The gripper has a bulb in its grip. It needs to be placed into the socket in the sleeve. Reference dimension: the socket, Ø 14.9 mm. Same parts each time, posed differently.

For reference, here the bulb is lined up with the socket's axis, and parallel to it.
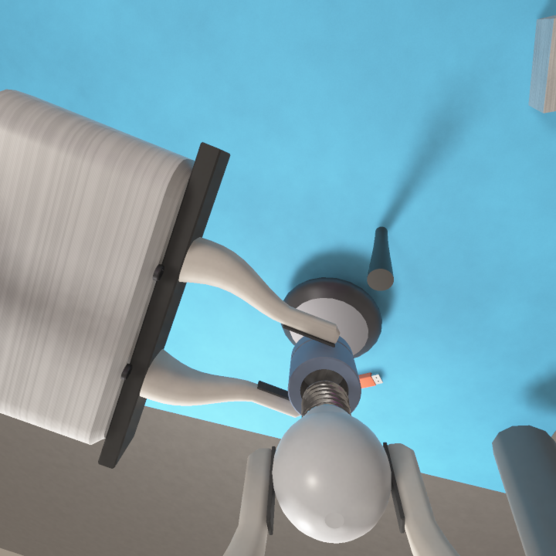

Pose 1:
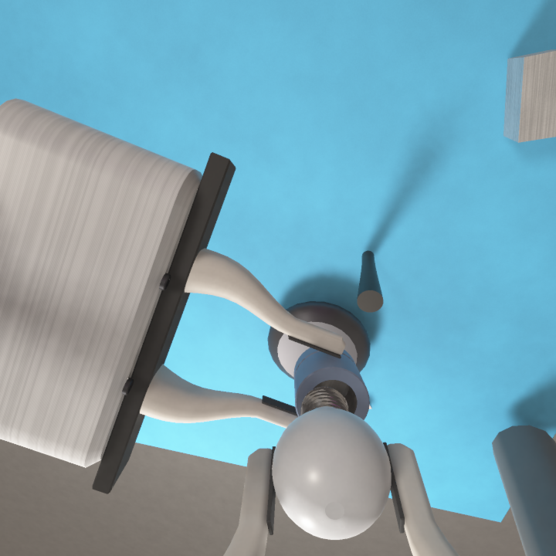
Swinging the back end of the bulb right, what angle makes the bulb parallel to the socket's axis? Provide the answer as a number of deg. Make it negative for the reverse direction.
2.3
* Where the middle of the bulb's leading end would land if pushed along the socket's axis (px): (323,403)
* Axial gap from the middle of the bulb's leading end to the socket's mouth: 2.8 mm

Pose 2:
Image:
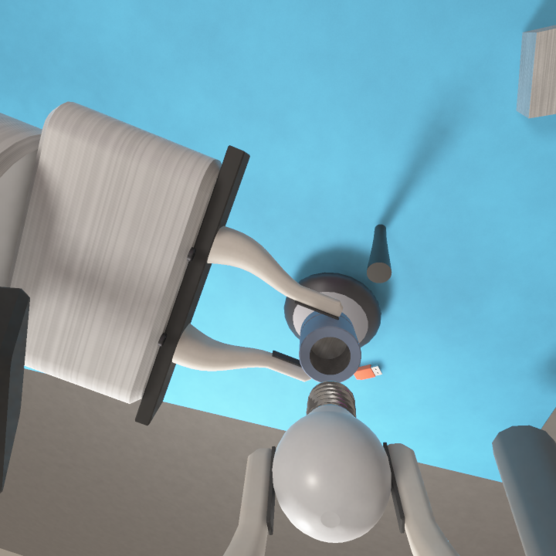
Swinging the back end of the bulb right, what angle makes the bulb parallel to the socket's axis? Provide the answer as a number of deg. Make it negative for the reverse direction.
3.4
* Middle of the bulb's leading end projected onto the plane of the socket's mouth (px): (326,360)
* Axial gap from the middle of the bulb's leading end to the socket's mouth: 28.2 mm

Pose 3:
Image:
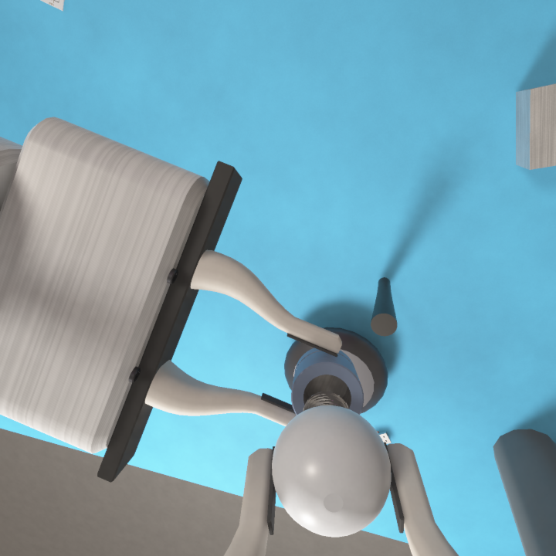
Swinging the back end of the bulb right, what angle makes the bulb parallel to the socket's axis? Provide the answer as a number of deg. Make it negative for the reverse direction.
-0.2
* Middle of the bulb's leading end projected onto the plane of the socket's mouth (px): (325,405)
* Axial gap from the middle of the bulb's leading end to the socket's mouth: 6.4 mm

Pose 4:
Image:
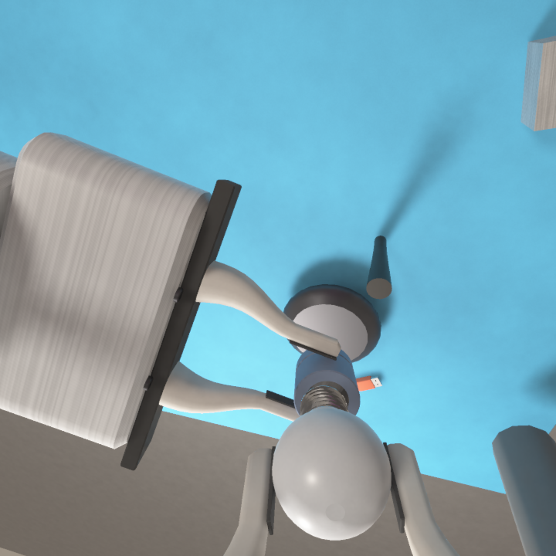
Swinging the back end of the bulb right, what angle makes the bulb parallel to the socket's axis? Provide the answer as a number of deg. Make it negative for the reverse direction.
-1.3
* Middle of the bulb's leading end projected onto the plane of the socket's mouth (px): (321,379)
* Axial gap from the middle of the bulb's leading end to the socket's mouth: 16.5 mm

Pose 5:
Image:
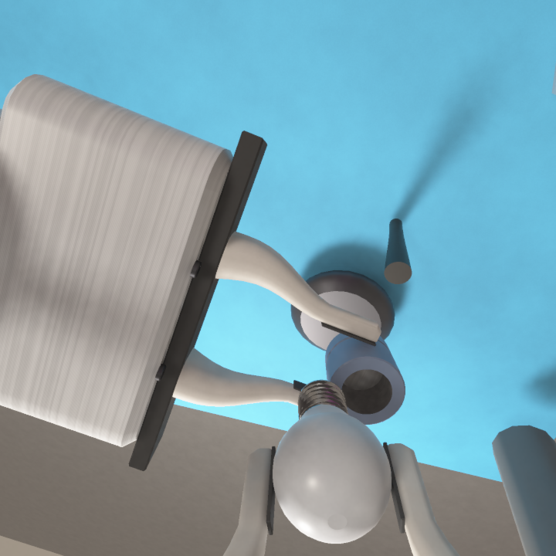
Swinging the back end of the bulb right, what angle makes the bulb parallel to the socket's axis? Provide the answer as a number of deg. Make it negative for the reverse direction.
-2.2
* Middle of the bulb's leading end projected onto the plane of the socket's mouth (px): (320,396)
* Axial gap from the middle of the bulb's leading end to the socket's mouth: 2.0 mm

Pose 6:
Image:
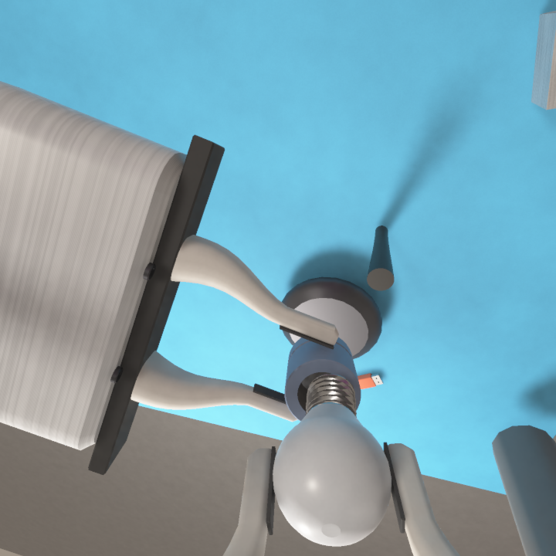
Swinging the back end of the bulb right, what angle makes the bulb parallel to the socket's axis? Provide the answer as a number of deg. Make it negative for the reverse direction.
3.7
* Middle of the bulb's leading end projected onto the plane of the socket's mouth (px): (330,390)
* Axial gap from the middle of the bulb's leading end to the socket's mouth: 1.0 mm
